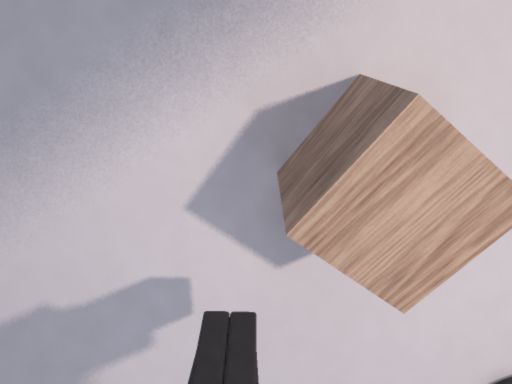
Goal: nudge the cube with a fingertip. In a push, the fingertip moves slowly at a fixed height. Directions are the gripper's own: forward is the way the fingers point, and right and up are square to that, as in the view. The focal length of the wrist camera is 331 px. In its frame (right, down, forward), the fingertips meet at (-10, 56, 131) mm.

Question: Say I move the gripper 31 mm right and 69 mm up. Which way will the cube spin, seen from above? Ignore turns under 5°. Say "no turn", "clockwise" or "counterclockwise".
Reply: clockwise
